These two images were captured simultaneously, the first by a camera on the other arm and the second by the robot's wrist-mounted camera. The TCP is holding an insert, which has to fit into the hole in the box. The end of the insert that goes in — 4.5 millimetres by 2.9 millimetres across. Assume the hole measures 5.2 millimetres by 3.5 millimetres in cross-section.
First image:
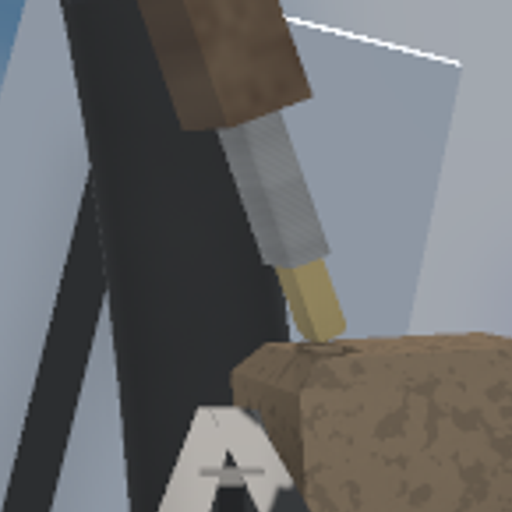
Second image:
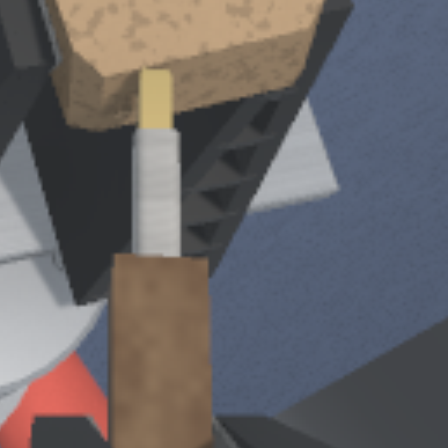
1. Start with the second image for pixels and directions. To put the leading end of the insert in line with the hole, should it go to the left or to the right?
Left
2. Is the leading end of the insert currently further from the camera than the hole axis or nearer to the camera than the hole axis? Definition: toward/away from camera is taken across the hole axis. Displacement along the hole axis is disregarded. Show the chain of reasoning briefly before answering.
The second image: leading end at (154, 77), hole at (135, 101)
The first image: leading end at (324, 336), hole at (334, 349)
Let g be the gap along the axis, d the offset away from the second image's camera, and s the offset to the right in the second image
s ≈ 2.5 mm
In the second image it looks -1.6 mm out along the axis: 0.92 g + 0.38 d = -1.6
In the first image it looks -0.7 mm across the axis (right is positive): 0.53 d + 0.85 s = -0.7
Solving: g = 0.5 mm, d = -5.3 mm
So: Nearer
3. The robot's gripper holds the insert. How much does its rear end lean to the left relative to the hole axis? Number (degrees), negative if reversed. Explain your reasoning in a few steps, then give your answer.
Leading end at (154, 77)
30 mm back along its center line: (157, 393)
If it were straight, that would be at (266, 384)
The difference has a component of 105.7 px to the left
At about 11.68 px/mm, that's 105.7 / 11.68 = 9.0 mm
Its rear end leans asin(9.0 / 30) = 17° that way, so its leading end points to the right
So: 17
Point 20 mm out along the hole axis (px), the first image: (319, 105)
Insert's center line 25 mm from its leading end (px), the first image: (226, 59)
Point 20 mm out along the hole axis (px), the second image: (203, 294)
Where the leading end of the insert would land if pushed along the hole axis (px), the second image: (152, 72)
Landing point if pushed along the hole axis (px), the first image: (325, 342)
